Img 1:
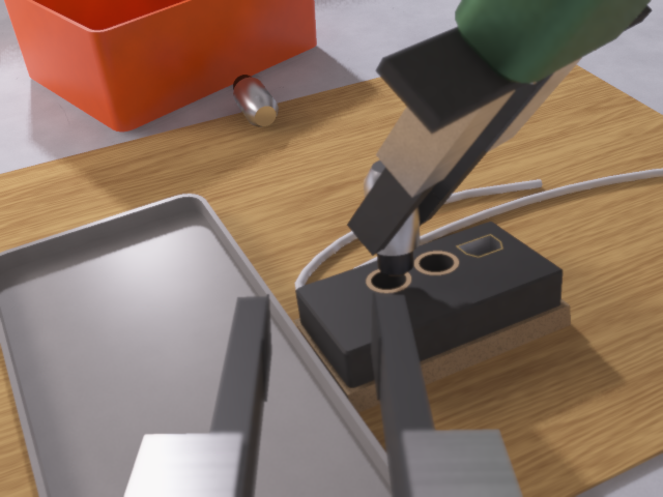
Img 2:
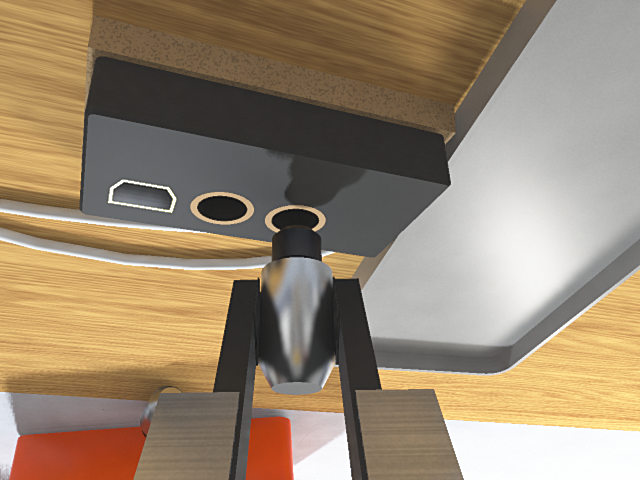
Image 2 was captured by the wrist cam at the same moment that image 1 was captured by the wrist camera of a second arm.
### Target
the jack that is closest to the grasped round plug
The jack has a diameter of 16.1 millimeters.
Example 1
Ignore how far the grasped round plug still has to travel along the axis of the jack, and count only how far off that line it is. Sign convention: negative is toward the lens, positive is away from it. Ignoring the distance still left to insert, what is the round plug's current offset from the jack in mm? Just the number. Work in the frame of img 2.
-5

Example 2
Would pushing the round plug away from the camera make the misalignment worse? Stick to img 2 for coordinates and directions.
No

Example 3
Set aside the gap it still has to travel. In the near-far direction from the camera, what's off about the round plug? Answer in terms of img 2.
It's too near the camera.
